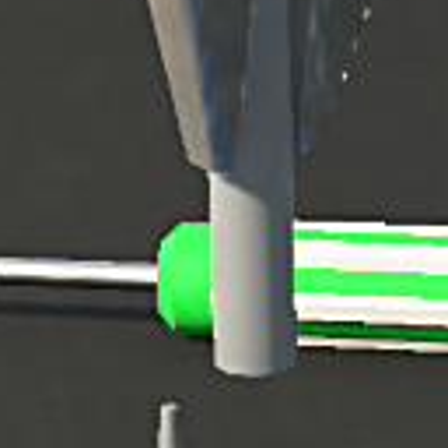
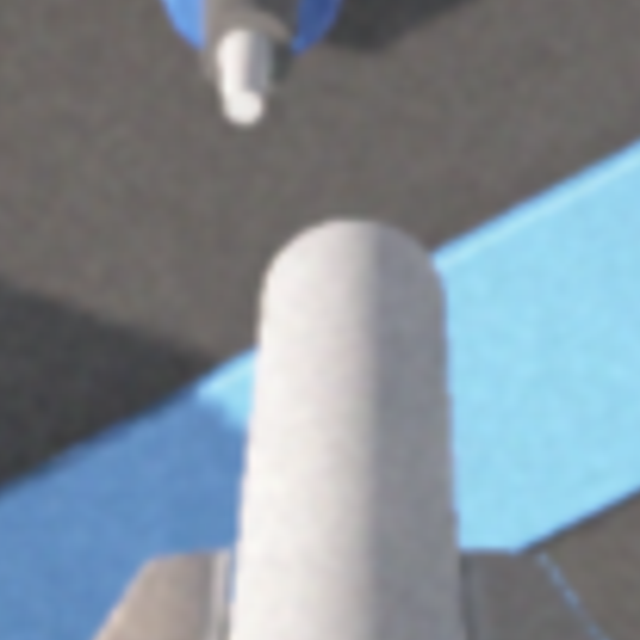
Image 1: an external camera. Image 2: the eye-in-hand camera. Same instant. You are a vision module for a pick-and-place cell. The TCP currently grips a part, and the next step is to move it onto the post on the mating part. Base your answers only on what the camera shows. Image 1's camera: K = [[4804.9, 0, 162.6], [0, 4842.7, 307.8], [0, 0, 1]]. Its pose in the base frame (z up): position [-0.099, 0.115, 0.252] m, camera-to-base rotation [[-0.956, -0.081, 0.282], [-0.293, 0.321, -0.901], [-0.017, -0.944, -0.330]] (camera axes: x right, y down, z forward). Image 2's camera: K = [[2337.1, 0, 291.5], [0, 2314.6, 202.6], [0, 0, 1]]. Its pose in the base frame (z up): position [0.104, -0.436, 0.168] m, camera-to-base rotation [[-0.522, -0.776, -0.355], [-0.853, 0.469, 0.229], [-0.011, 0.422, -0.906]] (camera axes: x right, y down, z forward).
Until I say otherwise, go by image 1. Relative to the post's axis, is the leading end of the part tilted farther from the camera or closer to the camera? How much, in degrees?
farther, 1 deg
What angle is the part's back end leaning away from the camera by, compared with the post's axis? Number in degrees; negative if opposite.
-1
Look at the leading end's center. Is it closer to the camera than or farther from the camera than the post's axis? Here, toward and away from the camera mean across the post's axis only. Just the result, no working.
closer
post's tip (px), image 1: [169, 407]
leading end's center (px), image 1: [256, 362]
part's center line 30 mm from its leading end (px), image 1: [249, 123]
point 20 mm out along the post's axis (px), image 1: [166, 249]
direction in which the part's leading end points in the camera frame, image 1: [0.03, 0.94, 0.35]
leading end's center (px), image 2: [355, 299]
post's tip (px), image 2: [243, 106]
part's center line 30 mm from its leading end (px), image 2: [348, 614]
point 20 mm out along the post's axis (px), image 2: [231, 264]
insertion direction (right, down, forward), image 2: [0.01, -0.42, 0.91]
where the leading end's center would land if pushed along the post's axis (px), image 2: [354, 248]
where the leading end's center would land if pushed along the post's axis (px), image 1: [257, 412]
